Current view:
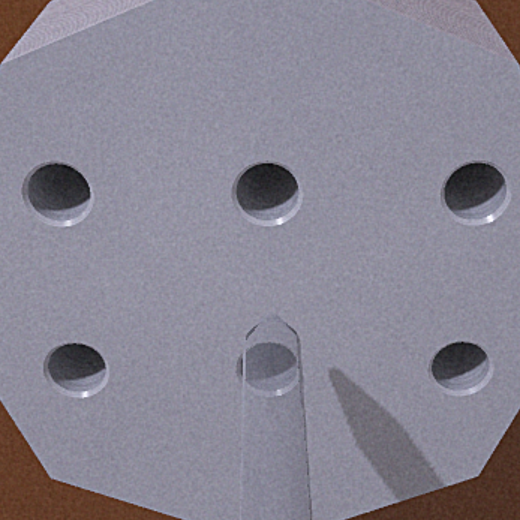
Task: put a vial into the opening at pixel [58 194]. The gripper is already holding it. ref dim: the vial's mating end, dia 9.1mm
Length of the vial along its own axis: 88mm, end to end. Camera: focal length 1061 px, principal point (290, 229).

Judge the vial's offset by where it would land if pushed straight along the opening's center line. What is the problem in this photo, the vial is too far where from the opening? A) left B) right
B
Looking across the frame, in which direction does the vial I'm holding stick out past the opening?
To the right.
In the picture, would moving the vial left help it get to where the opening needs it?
Yes
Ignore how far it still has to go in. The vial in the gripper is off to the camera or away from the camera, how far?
Away from the camera, 8.8 mm.
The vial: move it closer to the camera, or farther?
Closer
